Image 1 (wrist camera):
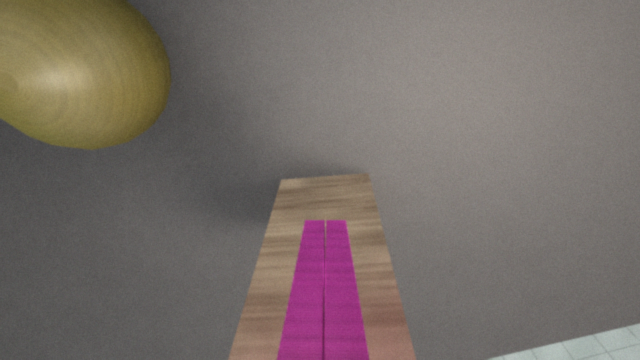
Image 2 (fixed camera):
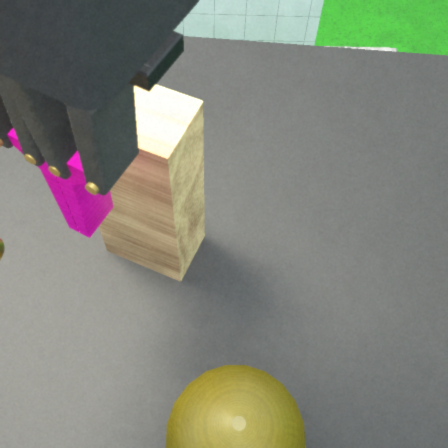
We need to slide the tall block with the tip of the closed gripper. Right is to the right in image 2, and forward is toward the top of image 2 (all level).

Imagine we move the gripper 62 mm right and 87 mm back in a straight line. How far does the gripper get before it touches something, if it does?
All the way
